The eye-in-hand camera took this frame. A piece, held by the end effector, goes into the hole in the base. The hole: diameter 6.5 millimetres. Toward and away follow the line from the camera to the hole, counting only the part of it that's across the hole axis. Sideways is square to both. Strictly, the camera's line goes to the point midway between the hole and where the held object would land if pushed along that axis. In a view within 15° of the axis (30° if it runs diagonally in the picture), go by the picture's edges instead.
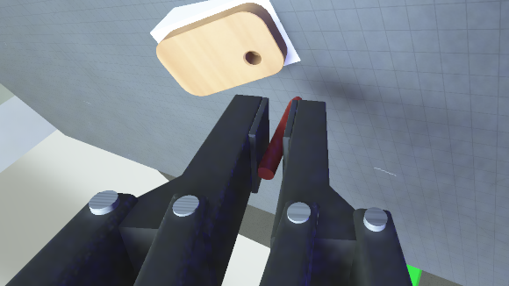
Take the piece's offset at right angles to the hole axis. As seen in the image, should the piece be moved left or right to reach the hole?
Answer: Left

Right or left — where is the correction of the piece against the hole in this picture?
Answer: Left

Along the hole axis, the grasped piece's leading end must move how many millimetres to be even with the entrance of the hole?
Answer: 12.2 mm

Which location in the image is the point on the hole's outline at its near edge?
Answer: [254, 52]

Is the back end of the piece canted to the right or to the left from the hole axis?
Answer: left

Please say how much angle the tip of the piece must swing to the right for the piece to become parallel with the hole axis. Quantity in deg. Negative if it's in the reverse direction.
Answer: -9

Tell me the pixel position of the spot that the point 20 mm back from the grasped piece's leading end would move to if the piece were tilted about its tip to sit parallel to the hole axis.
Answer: [291, 137]

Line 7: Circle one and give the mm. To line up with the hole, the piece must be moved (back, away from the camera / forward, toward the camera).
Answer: Forward, toward the camera, 3.6 mm

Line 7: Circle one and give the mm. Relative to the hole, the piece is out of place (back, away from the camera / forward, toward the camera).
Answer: Back, away from the camera, 3.6 mm

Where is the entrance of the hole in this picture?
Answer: [253, 59]

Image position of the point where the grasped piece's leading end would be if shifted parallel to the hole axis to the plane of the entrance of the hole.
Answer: [301, 81]

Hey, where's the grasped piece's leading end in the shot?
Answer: [298, 99]

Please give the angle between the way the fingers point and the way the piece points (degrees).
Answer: 12

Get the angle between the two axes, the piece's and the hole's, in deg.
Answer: 9
